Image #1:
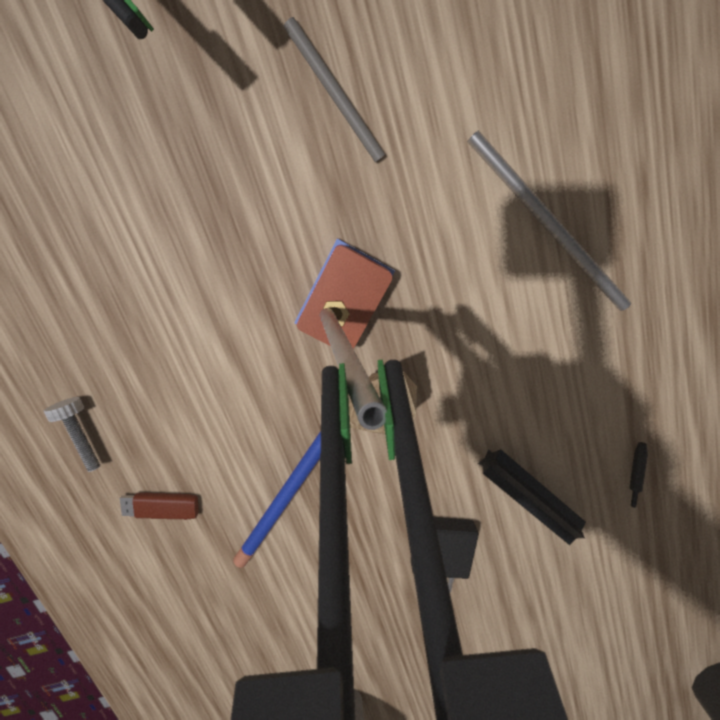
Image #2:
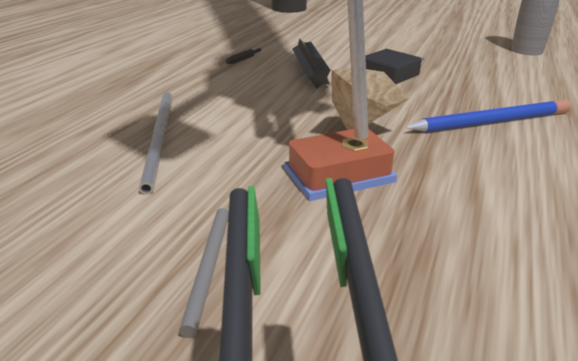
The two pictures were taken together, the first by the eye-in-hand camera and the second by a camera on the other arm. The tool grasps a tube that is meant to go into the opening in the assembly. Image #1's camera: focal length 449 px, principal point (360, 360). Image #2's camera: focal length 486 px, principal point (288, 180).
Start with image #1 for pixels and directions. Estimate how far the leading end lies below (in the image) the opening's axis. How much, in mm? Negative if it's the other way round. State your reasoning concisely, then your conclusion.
Leading end at (326, 315), opening at (334, 314)
Gap along the axis ≈ 5.7 mm
Pushed straight in, it lands at (327, 312)
Its miss has a component of 1.4 px up in the image
Scale that way ≈ 1.81 px/mm
Offset = 1.4 / 1.81 = 0.8 mm
So: -0.8

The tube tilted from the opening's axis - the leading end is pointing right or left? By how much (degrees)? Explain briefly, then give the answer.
Leading end at (326, 315)
50 mm back along its center line: (337, 337)
If it were straight, that would be at (321, 340)
The difference has a component of 16.0 px right
At about 2.36 px/mm, that's 16.0 / 2.36 = 6.8 mm
Its tail end leans asin(6.8 / 50) = 8° that way, so its leading end points left
So: Left, 8°

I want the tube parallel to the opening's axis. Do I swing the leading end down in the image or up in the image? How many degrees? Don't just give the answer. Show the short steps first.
Leading end at (326, 315)
50 mm back along its center line: (337, 337)
If it were straight, that would be at (321, 340)
The difference has a component of 1.7 px up in the image
At about 2.28 px/mm, that's 1.7 / 2.28 = 0.7 mm
Its tail end leans asin(0.7 / 50) = 1° that way, so its leading end points down in the image
So: Up, 1°
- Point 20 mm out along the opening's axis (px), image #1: (333, 322)
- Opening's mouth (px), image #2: (355, 143)
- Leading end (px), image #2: (361, 136)
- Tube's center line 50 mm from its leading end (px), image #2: (357, 44)
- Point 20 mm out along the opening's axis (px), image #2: (358, 109)
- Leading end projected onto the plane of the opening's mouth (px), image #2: (360, 145)

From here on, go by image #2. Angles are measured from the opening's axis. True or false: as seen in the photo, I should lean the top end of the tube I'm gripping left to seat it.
False

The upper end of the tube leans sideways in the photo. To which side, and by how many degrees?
Left, 7°

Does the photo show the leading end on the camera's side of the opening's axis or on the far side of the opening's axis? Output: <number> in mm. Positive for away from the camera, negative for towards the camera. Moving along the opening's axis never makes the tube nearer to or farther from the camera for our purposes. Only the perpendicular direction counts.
-2.7

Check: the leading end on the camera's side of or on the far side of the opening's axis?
Camera's side

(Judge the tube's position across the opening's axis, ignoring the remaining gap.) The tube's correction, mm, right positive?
-3.0 mm

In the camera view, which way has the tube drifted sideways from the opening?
To the right
